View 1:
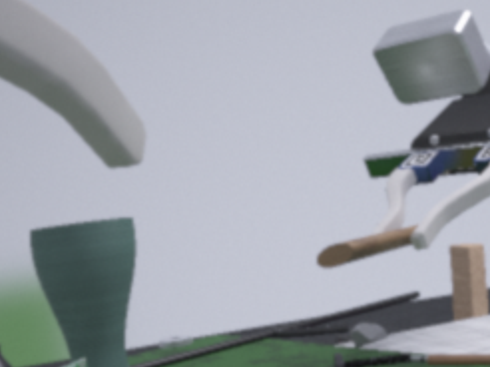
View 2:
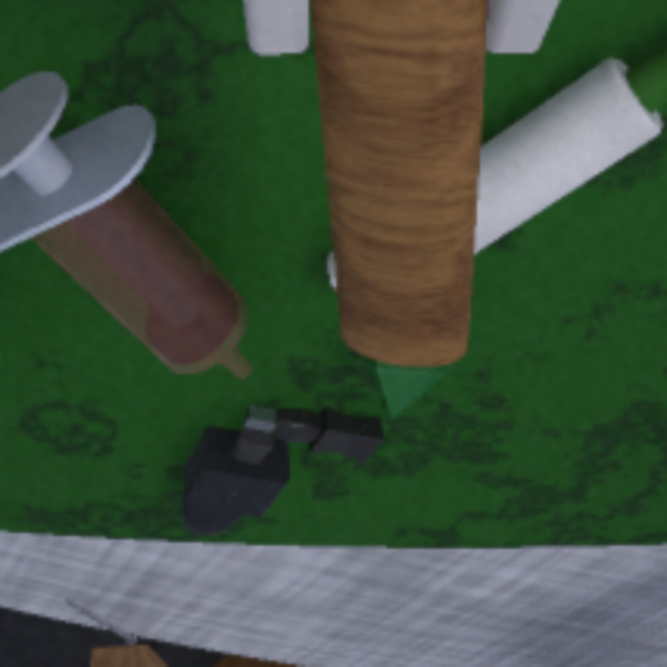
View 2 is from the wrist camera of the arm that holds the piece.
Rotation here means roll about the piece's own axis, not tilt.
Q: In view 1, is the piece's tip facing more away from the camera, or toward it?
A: toward
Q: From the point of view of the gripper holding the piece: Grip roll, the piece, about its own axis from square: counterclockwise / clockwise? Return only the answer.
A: clockwise
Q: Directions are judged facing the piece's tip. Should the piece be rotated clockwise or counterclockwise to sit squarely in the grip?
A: clockwise
